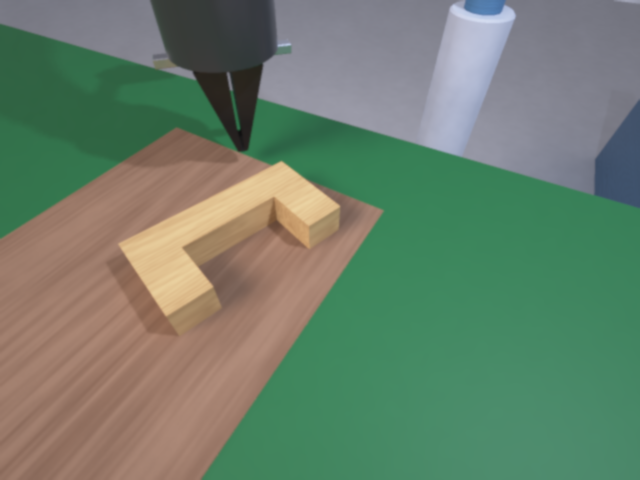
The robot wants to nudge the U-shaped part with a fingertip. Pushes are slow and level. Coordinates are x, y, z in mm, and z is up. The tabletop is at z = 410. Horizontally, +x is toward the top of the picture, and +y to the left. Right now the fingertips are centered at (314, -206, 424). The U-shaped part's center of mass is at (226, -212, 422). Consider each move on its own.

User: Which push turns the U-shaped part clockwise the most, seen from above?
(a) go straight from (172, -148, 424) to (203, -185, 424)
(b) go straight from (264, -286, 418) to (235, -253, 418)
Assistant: (b)

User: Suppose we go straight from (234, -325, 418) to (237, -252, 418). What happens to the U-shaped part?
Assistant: It slides, and turns counterclockwise by about 5° (seen from above).

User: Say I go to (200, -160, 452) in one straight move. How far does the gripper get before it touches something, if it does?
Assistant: All the way

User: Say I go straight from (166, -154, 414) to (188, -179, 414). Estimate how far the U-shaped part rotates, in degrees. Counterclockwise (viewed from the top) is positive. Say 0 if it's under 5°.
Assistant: 0

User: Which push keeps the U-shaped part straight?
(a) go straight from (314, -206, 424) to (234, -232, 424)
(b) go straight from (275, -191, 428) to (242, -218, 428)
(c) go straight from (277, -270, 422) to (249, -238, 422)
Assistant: (c)

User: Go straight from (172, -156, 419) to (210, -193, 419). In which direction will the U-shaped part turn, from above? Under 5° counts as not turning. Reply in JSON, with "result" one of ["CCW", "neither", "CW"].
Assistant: {"result": "neither"}

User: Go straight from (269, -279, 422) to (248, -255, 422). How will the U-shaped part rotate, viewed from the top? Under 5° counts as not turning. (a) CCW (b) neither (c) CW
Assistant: b

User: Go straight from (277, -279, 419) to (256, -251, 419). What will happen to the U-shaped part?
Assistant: It slides along with almost no turn.

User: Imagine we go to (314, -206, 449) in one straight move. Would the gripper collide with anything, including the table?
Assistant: No.

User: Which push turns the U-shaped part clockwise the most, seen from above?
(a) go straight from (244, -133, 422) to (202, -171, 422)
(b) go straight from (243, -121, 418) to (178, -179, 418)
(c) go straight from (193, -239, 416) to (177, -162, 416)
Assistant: (c)

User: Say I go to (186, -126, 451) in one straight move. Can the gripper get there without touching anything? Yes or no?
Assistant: Yes
